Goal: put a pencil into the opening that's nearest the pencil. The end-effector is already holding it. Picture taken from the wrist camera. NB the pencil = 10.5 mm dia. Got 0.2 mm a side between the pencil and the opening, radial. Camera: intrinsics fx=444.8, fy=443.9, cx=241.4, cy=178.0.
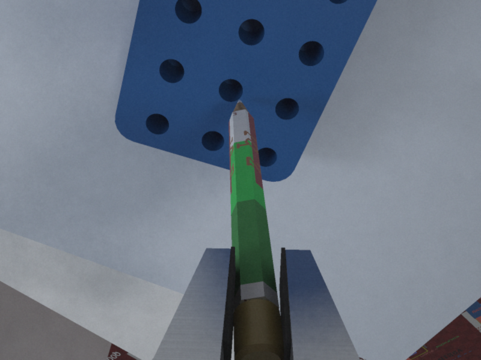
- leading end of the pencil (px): (239, 100)
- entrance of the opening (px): (230, 90)
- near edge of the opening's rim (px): (231, 79)
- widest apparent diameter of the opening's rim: 24 px
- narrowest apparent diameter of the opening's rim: 23 px
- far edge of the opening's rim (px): (230, 101)
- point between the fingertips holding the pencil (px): (257, 267)
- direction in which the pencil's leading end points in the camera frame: [-0.04, -0.55, 0.84]
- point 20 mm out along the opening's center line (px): (229, 108)
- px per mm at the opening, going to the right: 2.2
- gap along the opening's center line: 3.4 mm
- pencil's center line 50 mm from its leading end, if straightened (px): (238, 156)
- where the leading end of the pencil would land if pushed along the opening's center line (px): (239, 97)
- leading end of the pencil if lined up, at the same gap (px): (230, 93)
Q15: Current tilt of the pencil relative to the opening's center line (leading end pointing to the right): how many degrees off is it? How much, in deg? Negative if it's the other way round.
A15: -2.2
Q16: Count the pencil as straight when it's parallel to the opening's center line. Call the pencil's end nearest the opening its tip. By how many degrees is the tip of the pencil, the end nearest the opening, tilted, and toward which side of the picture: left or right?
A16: 2.2° to the left
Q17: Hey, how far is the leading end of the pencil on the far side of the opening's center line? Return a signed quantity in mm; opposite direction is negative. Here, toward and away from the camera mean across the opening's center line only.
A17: 3.3
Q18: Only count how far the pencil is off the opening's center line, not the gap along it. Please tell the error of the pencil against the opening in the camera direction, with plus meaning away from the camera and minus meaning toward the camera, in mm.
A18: +3.3 mm
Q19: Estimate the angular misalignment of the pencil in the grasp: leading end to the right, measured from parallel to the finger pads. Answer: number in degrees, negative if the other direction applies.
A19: -4.2
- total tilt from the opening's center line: 2.2°
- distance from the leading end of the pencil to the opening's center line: 5.3 mm
